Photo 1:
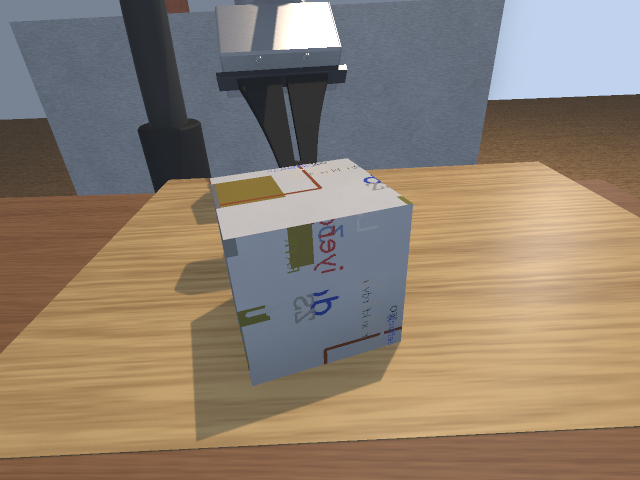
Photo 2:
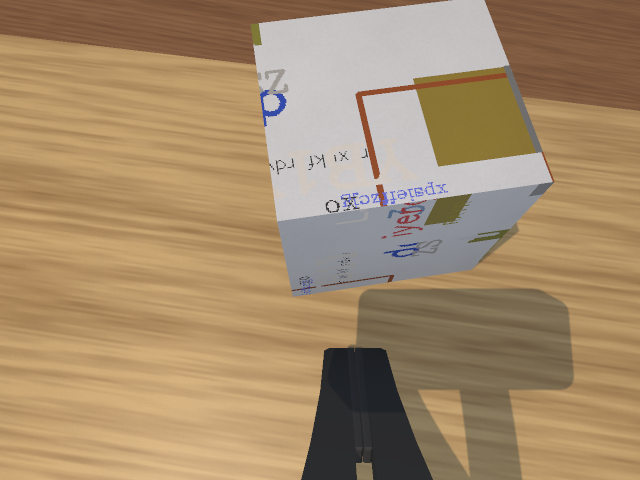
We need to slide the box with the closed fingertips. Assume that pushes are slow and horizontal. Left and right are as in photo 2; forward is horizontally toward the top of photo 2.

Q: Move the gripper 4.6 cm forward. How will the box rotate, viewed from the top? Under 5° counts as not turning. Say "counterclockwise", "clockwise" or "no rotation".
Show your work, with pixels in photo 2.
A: The push goes from (354, 353) to (350, 212).
In photo 2, it goes mostly up.
The center of mass is at (376, 164).
The push's line passes left of the center of mass.
Pushing up, left of the center of mass, turns it clockwise.
Answer: clockwise

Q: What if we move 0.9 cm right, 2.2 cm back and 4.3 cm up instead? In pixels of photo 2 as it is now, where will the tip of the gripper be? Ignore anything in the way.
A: (418, 437)
